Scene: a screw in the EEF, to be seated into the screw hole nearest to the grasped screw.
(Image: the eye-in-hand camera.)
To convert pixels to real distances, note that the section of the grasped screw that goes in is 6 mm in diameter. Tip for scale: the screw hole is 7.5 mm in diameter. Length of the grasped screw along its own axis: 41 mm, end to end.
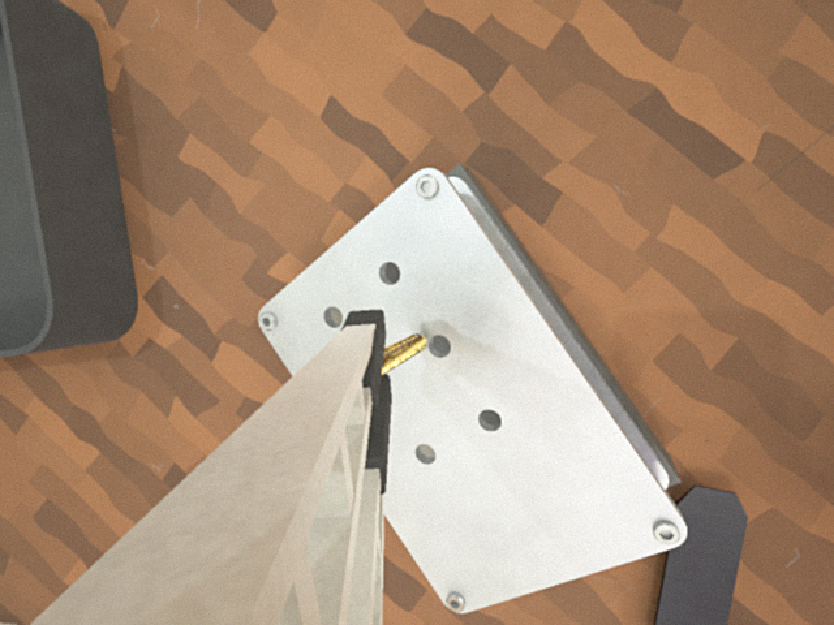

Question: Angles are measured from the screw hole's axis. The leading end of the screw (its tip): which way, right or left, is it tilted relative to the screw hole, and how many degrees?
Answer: Right, 2°
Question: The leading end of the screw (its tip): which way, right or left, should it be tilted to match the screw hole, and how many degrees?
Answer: Left, 2°
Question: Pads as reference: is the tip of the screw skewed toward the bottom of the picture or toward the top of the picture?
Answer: down
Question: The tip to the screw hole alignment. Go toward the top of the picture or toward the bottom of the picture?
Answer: down
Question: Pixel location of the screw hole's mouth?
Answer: (439, 346)
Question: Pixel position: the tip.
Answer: (417, 342)
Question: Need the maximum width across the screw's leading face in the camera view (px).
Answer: 19 px
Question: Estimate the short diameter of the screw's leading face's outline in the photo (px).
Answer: 17 px
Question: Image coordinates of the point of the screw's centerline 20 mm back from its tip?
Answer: (389, 358)
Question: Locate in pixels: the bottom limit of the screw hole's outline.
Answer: (439, 357)
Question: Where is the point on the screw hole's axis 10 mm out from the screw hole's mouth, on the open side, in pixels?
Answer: (429, 355)
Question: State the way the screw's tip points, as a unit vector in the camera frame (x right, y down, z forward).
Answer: [0.38, -0.14, 0.91]
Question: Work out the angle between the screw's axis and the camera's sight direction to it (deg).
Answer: 25°
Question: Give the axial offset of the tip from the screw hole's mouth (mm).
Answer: 3.7 mm
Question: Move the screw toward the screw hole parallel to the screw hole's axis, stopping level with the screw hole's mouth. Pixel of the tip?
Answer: (421, 339)
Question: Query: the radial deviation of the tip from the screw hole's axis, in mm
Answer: 6.0 mm
